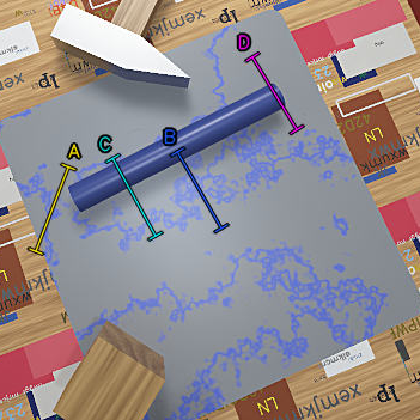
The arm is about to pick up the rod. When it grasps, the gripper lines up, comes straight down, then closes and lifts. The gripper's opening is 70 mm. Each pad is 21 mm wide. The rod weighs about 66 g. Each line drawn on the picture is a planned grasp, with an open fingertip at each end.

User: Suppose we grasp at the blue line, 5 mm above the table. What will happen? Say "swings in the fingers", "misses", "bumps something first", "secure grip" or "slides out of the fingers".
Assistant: bumps something first
